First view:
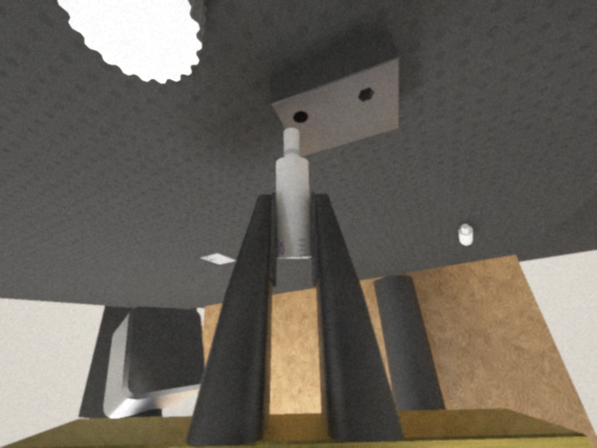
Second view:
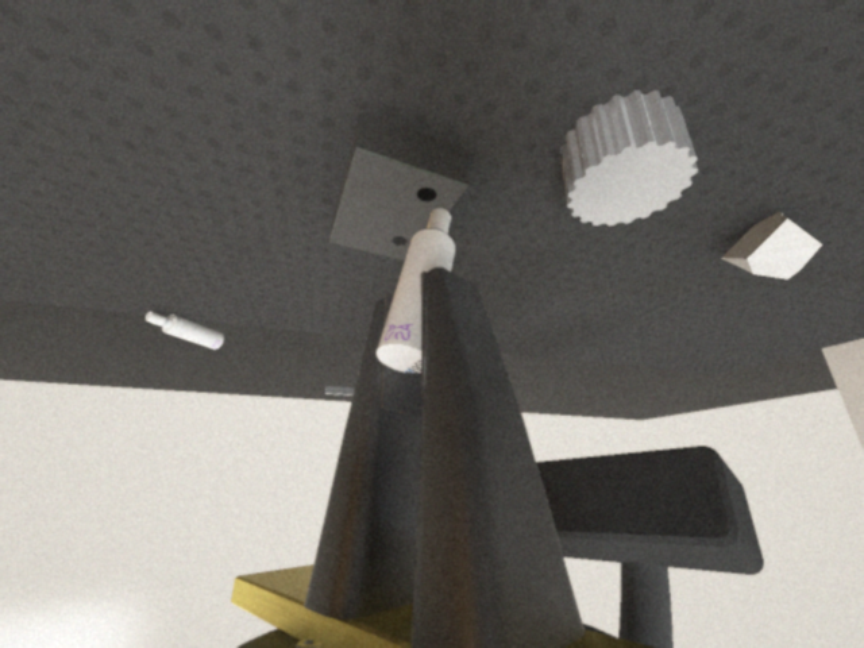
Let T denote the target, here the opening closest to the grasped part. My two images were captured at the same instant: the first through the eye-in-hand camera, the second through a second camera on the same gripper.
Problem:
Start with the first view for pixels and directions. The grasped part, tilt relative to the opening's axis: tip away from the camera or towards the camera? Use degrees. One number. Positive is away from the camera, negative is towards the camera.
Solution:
-15
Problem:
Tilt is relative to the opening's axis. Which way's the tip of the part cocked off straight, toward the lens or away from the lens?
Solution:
Toward
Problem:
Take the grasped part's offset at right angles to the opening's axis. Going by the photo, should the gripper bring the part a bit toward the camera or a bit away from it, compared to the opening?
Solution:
A bit away from the camera, 2.1 mm.
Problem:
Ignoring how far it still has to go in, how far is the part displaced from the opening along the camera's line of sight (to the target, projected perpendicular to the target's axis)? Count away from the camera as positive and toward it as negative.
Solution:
-2.1 mm
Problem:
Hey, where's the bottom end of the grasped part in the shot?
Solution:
[291, 131]
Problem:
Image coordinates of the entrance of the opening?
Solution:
[300, 117]
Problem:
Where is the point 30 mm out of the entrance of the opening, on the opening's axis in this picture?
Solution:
[307, 181]
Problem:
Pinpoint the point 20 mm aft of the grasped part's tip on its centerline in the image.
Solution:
[292, 183]
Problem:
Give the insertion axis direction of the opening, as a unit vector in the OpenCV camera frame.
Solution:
[-0.07, -0.91, 0.42]
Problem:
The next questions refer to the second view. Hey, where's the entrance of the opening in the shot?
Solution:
[426, 194]
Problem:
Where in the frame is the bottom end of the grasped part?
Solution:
[440, 216]
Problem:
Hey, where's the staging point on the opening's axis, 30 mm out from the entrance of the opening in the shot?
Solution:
[424, 285]
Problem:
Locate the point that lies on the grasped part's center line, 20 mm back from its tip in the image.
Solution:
[427, 268]
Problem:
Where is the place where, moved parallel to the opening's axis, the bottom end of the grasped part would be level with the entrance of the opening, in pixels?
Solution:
[441, 190]
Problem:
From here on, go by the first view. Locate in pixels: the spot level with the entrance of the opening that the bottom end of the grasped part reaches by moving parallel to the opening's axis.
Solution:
[290, 113]
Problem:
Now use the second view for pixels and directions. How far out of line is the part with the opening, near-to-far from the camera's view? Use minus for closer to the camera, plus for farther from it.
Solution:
-1.8 mm
